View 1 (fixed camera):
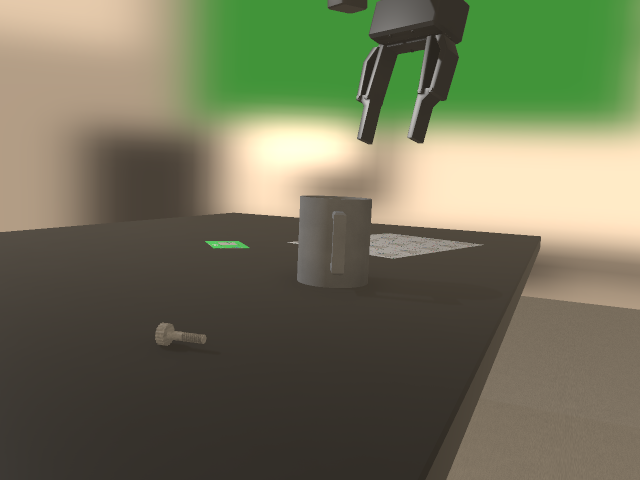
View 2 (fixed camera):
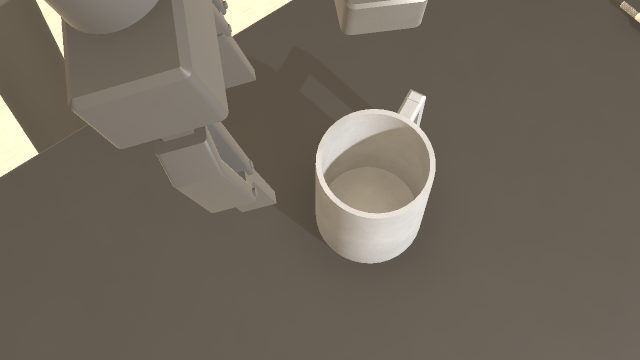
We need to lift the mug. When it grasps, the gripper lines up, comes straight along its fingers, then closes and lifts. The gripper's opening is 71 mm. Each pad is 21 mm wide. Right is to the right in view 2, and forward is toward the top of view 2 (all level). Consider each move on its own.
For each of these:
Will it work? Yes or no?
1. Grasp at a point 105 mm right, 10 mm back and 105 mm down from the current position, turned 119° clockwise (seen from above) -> Yes
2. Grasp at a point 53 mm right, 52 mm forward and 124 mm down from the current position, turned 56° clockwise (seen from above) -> No
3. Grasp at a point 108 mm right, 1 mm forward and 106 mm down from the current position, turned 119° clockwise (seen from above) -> Yes
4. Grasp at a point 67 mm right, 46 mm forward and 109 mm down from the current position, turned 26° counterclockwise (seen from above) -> Yes
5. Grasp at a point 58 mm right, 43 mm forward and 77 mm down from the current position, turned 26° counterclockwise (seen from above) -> Yes
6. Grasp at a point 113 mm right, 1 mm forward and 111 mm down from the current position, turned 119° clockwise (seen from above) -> Yes
